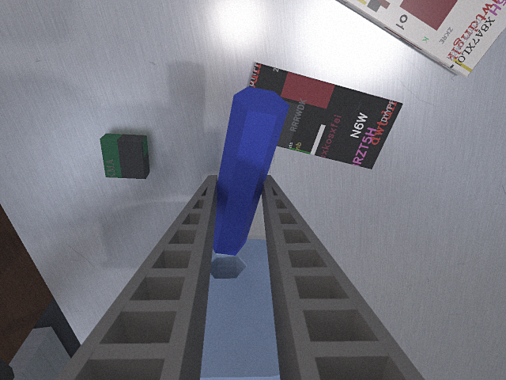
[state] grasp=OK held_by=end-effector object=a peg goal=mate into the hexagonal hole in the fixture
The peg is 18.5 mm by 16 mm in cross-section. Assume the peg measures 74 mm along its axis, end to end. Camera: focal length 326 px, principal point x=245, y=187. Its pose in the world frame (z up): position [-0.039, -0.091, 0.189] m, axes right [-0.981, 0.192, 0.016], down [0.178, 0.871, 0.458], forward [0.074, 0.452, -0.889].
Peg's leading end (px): x=226, y=240
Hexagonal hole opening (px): x=225, y=265
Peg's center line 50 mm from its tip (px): x=247, y=157
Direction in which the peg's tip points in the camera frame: [-0.19, 0.72, 0.67]
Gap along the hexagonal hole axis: 9 mm
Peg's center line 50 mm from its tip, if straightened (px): x=223, y=139
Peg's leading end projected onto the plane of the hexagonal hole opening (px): x=226, y=255
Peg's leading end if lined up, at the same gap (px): x=225, y=249
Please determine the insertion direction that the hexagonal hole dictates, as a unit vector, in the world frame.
[0.20, 0.98, 0.00]
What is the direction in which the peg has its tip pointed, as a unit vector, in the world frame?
[0.37, 0.89, -0.26]
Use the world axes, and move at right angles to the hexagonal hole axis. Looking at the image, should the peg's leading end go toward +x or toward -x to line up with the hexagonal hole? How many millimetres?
0 mm
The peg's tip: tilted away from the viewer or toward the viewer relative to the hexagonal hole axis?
Away
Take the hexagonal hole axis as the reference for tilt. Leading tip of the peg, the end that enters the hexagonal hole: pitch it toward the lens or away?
Toward the lens
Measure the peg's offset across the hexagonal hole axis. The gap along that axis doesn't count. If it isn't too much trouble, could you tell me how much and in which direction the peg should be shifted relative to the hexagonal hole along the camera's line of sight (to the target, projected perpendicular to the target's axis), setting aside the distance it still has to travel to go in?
7 mm toward the camera
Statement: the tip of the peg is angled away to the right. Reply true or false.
false
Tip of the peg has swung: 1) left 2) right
1
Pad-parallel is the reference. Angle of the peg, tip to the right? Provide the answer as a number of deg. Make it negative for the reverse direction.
-11
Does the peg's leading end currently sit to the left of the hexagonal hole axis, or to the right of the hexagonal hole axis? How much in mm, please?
Right, 1 mm
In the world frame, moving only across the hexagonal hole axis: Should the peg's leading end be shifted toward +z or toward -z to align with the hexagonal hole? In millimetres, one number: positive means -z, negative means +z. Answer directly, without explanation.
-7
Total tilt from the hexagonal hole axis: 19°
